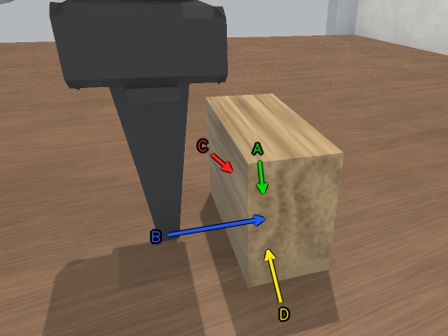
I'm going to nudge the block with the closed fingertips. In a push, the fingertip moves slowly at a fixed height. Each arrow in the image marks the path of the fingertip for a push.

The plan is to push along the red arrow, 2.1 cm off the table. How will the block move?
It slides along with almost no turn.
